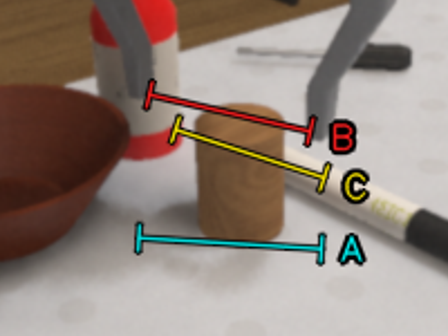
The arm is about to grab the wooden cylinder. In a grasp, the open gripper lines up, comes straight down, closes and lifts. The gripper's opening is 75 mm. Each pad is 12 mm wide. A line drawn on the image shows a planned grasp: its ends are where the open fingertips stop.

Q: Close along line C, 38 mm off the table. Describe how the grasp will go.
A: It's held firmly, and lifts cleanly.
